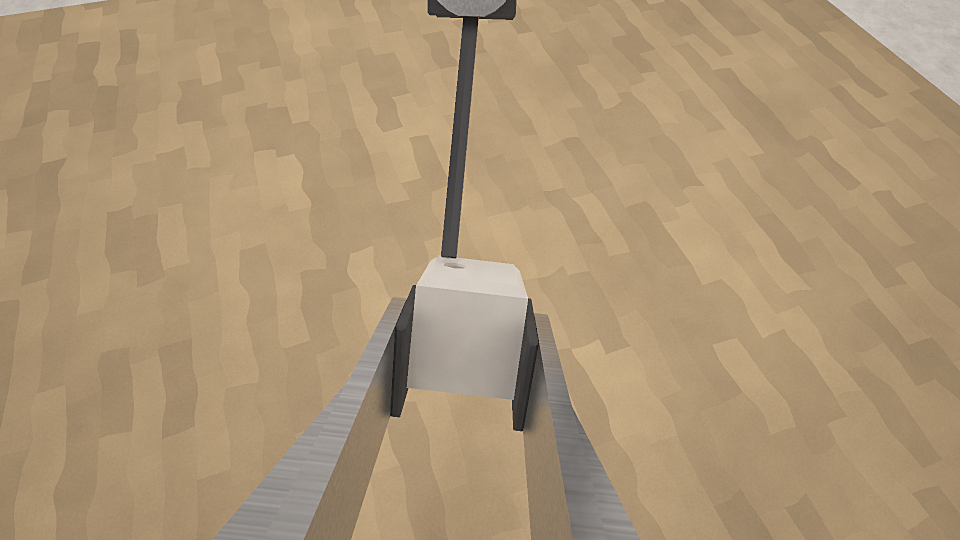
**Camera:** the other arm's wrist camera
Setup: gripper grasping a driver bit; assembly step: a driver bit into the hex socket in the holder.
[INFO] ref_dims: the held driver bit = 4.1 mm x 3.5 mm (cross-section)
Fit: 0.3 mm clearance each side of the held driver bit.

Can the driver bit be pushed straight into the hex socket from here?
Not yet. Tilt the driver bit's tail end 15° towards the camera, pivoting on its tip. Move the driver bit 0.2 cm right and 0.2 cm towards the camera. Then guide it straight in.
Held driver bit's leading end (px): [448, 257]
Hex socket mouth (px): [455, 265]
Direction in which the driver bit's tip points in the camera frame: [-0.09, 0.99, -0.05]
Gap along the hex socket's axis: 0.1 cm
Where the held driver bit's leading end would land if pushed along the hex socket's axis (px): [448, 263]
